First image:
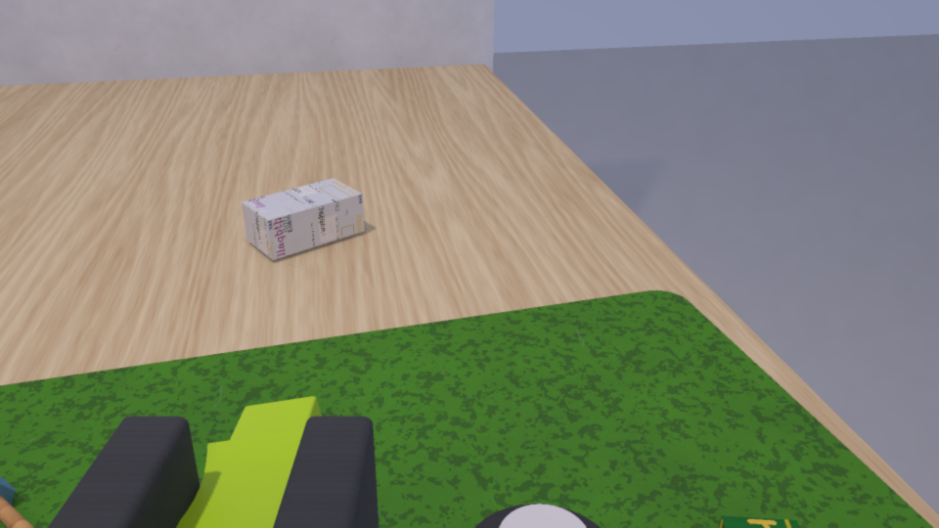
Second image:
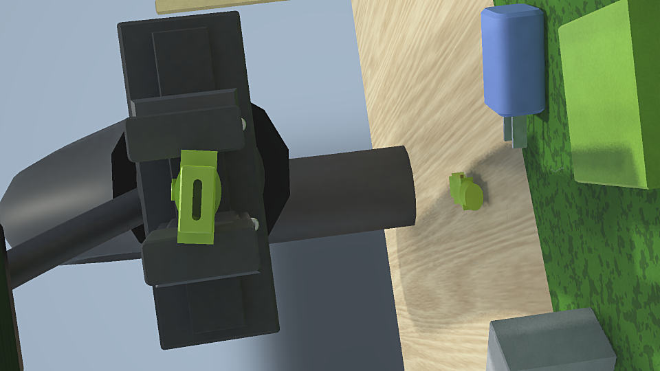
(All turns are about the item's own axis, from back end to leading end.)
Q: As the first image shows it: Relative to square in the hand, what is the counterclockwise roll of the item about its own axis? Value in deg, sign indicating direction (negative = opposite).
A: 10
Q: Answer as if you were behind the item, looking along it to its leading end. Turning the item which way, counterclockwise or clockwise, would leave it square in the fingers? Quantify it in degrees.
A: 10° clockwise
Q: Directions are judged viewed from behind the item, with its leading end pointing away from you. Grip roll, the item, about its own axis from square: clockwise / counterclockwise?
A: Counterclockwise
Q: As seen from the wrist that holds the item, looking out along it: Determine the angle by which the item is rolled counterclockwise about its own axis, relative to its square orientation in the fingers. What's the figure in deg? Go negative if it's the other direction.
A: 10
